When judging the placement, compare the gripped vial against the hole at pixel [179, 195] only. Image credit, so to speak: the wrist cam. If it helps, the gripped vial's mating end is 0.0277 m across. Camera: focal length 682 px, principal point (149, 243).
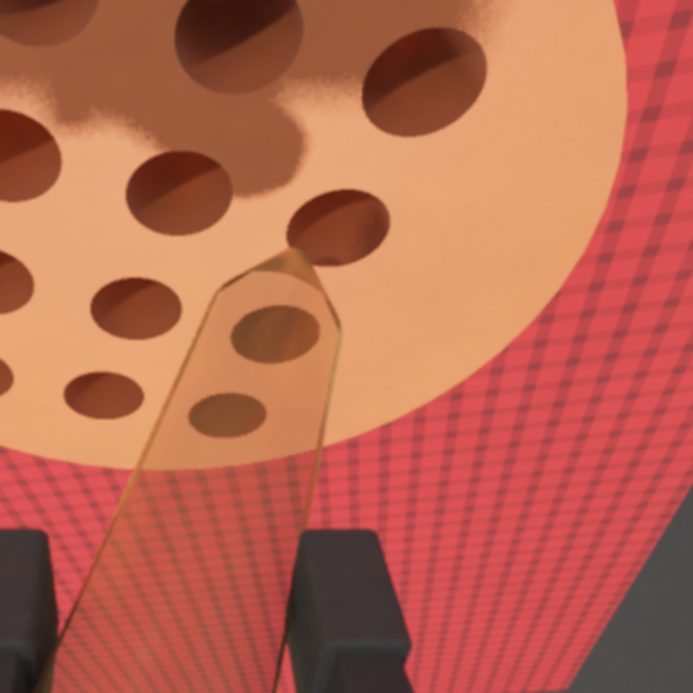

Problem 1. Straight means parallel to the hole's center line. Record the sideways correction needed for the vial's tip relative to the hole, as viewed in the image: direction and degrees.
Left, 18°

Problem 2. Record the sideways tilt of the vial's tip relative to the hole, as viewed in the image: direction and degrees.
Right, 18°

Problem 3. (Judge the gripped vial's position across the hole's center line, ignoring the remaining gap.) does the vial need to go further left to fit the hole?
yes

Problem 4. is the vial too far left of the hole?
no

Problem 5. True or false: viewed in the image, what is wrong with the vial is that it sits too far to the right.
True

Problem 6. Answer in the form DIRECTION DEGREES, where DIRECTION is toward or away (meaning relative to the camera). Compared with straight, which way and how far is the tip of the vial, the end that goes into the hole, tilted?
away 11

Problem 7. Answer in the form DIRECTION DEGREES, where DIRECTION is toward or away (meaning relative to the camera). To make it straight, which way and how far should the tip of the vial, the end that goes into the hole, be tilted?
toward 11
